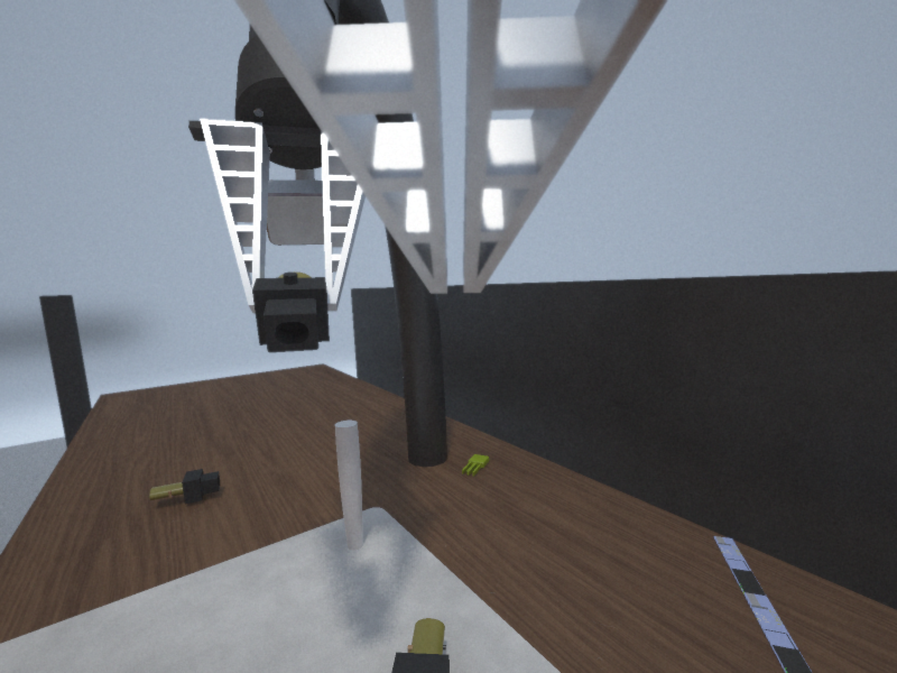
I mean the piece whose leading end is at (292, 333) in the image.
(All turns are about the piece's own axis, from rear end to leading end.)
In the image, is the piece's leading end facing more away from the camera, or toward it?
toward
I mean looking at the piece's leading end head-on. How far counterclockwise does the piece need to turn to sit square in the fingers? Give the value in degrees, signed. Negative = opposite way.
1
